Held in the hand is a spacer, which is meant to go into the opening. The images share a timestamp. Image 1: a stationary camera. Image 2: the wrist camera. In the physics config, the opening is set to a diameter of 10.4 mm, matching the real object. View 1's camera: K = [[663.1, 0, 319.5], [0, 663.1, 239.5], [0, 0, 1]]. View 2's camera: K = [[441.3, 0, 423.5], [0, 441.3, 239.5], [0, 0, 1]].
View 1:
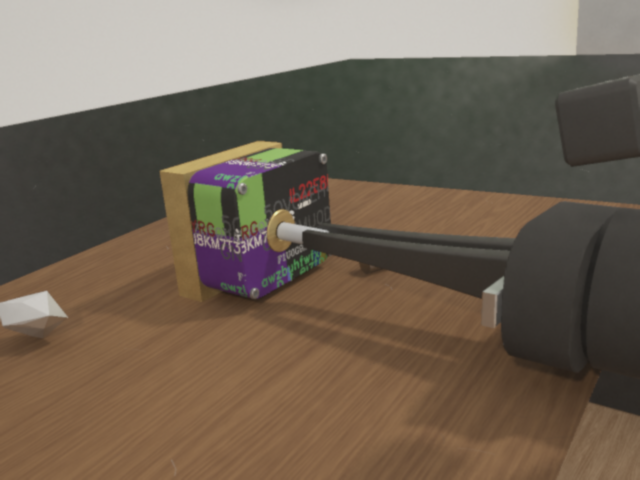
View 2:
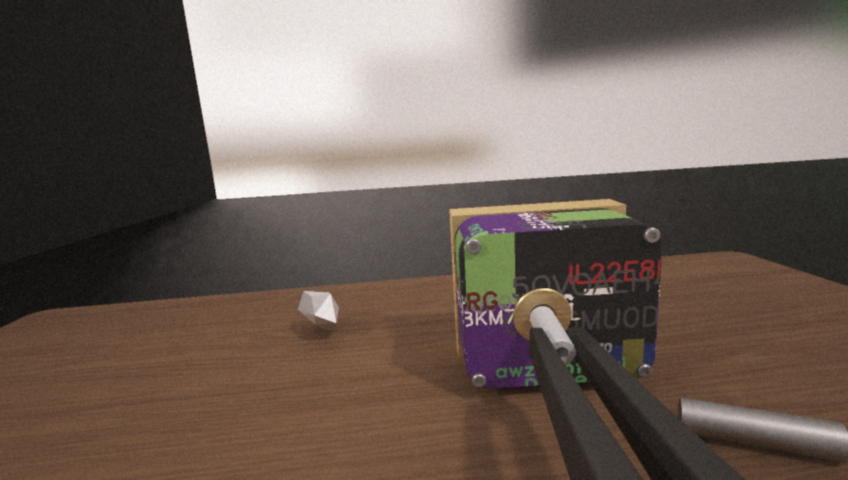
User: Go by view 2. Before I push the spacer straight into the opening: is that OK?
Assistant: No. Tilt the spacer's tail end 2° right, pivoting on its tip. Move the spacer 0.0007 m right. Then push it straight in.
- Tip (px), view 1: [283, 231]
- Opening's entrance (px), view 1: [281, 231]
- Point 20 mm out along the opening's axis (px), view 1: [309, 235]
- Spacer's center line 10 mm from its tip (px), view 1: [296, 233]
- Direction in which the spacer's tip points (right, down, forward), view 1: [-0.78, -0.16, 0.61]
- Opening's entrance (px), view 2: [542, 316]
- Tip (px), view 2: [541, 317]
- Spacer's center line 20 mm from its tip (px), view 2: [553, 339]
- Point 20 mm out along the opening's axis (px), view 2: [556, 337]
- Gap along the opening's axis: 0.0015 m
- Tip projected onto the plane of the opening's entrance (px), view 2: [541, 316]
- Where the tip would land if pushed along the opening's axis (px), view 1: [281, 230]
